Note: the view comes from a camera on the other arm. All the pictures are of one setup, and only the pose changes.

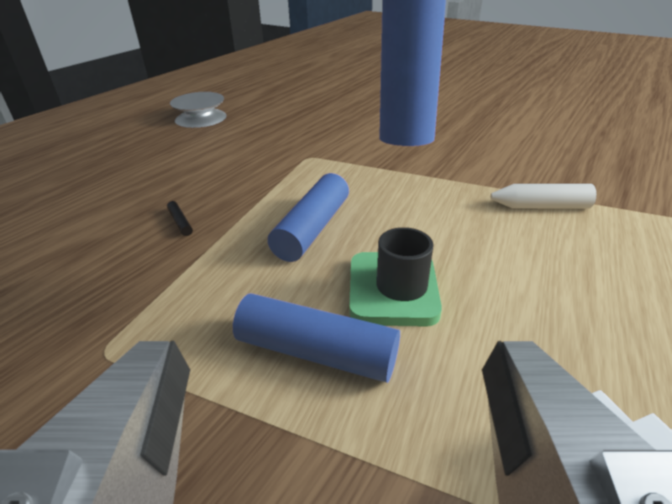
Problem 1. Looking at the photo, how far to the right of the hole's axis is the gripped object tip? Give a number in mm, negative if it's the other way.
-4.0
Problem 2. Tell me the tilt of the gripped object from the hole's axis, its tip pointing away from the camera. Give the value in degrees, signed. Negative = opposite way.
-8

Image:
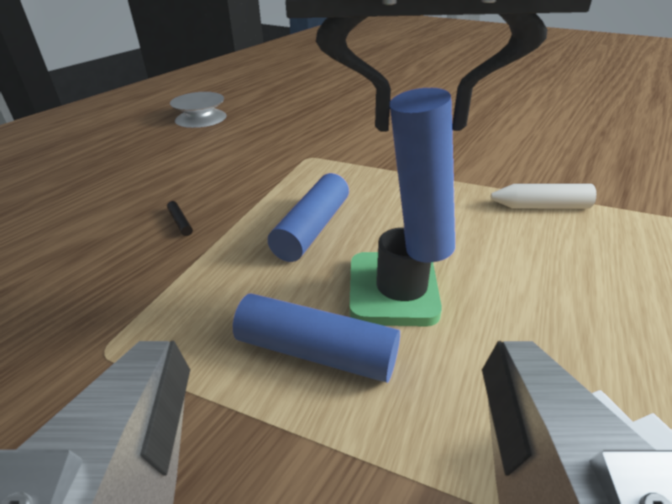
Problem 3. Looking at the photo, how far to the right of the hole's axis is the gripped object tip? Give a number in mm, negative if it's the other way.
13.4
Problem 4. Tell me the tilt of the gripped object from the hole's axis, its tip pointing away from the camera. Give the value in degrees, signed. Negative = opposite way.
4

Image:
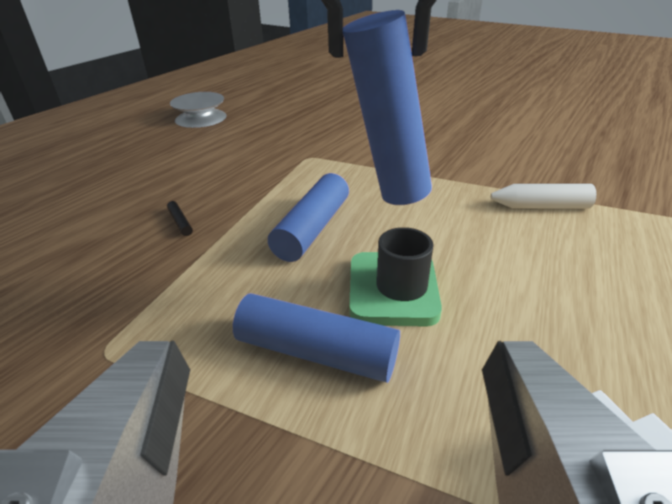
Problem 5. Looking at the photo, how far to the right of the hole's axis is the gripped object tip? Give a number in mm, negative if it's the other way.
-2.0
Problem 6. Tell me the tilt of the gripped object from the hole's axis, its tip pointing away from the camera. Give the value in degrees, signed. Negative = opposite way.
3

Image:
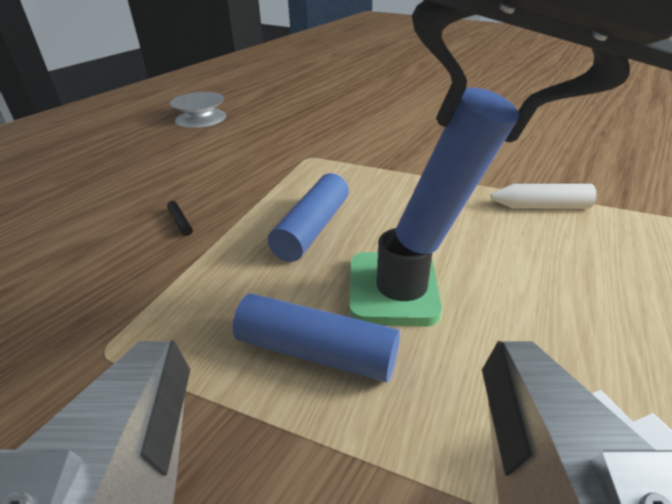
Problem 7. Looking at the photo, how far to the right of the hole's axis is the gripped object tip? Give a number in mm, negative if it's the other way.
6.2
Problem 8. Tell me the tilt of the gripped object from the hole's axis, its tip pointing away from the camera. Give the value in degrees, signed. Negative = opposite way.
8

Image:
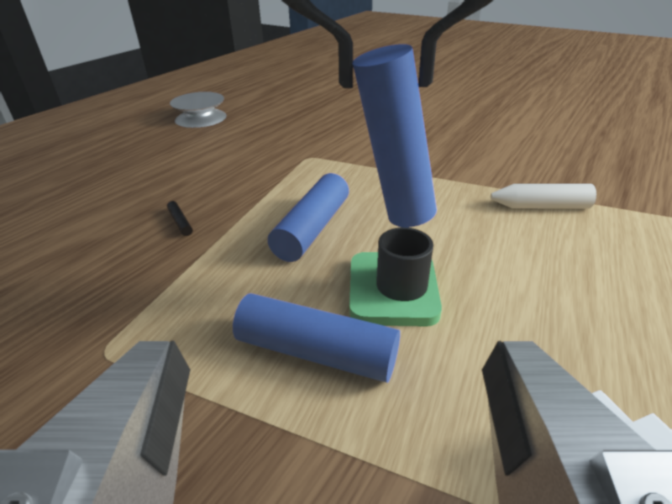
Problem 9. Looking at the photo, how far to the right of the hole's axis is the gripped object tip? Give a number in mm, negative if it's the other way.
1.8

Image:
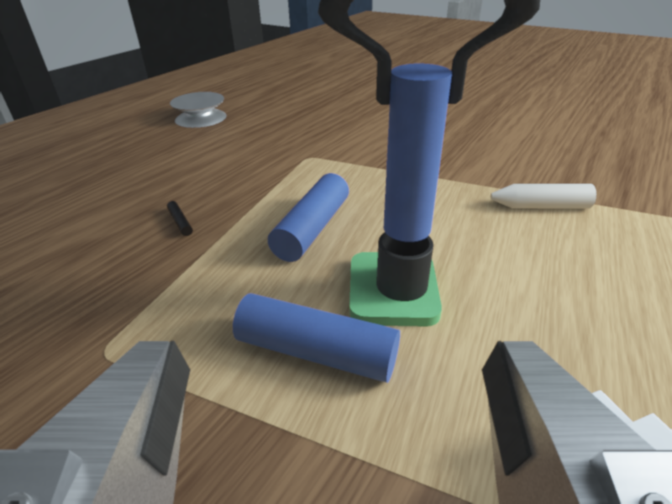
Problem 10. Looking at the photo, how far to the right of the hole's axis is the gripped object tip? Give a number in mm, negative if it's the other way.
0.0
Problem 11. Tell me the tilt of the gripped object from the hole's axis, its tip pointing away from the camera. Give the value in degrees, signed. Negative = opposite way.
0

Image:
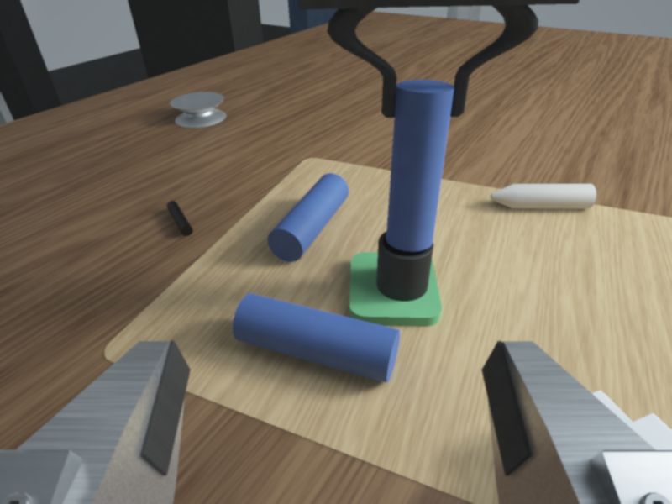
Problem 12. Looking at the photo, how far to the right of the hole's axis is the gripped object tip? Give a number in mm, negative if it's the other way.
1.8
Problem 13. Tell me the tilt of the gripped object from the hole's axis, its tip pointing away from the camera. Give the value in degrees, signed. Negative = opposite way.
-4
